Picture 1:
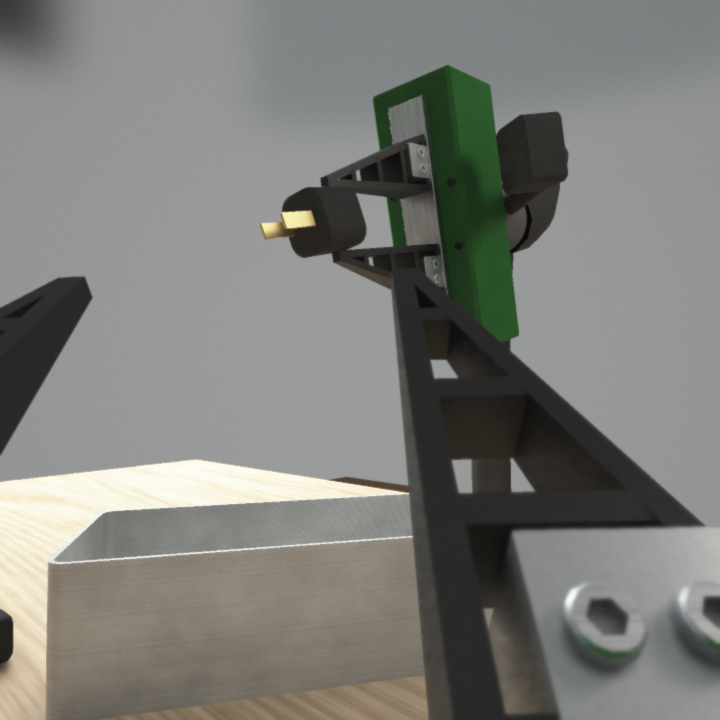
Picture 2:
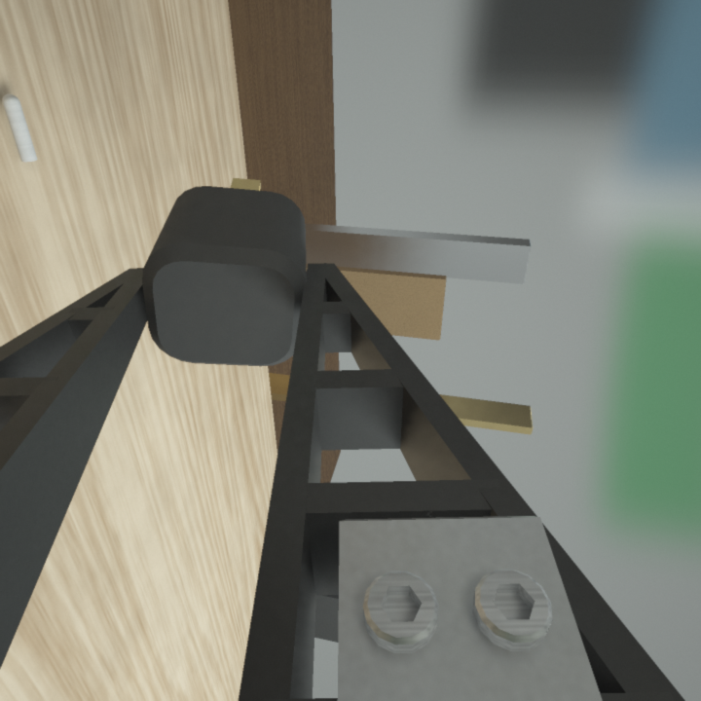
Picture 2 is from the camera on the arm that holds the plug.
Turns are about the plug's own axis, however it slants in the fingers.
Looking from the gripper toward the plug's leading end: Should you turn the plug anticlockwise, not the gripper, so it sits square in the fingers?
Yes
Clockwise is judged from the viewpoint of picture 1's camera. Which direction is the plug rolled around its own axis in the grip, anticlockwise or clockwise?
Anticlockwise
